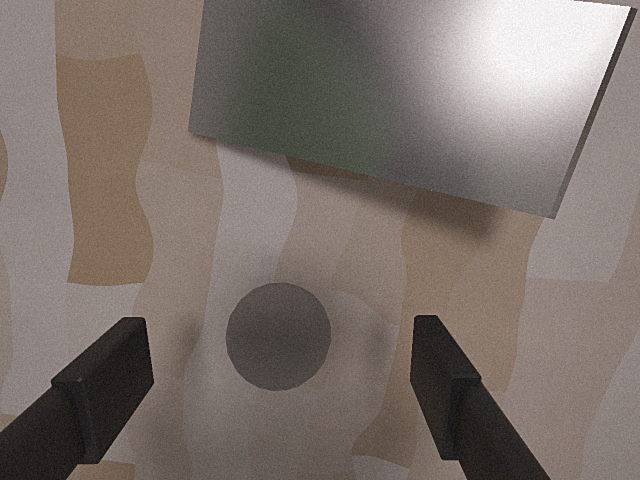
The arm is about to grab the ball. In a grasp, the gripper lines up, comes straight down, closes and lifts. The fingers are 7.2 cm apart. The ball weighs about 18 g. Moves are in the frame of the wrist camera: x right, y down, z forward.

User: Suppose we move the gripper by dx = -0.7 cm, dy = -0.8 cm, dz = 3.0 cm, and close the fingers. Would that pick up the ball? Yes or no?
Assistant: Yes
